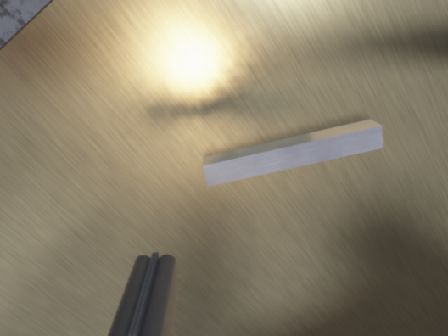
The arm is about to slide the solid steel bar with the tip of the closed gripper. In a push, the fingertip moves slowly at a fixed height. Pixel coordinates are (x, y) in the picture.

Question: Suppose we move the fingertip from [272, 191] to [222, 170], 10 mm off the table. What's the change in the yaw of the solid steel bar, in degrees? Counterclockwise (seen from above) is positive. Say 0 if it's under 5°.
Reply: -11

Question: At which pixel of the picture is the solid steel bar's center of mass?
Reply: [289, 152]

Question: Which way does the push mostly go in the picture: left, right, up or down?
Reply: left
